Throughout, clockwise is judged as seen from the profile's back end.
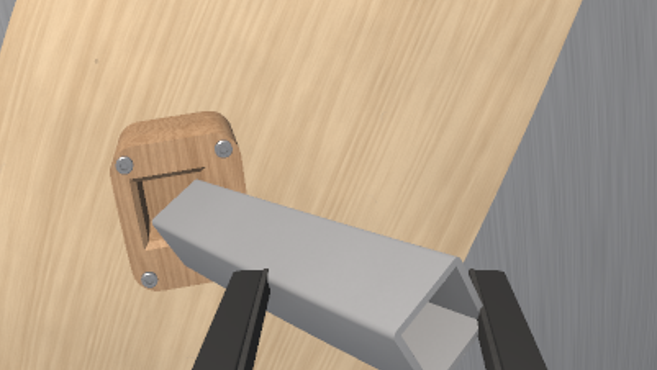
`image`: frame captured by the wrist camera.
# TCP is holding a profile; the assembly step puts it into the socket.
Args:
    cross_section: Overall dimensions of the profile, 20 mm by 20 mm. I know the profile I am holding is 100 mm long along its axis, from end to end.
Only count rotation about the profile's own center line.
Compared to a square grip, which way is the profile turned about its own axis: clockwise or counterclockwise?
Counterclockwise
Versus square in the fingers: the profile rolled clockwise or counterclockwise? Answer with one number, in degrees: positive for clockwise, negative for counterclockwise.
-33.6
